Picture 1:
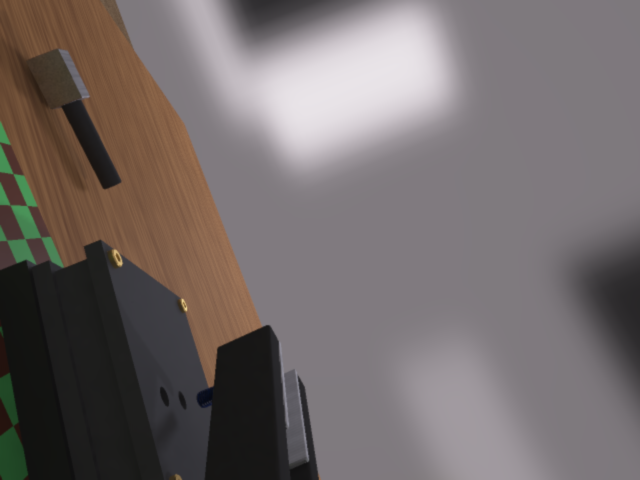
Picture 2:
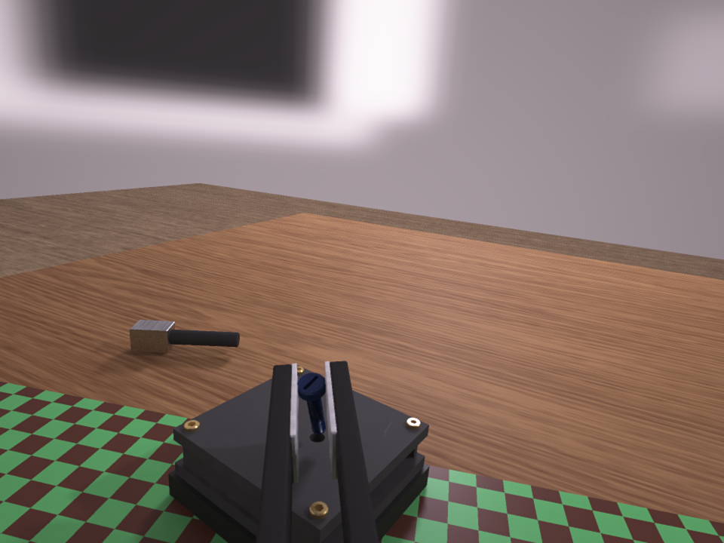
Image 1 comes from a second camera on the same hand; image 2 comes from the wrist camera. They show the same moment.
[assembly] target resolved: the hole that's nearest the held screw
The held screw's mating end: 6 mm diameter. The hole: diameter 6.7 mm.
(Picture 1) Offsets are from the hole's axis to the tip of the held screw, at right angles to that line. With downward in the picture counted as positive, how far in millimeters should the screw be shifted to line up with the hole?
-2.4 mm
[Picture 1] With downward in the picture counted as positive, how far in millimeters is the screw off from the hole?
+2.4 mm
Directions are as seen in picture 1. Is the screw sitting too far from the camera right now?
No
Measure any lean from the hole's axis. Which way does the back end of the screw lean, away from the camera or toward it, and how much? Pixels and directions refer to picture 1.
Toward the camera, 20 degrees.
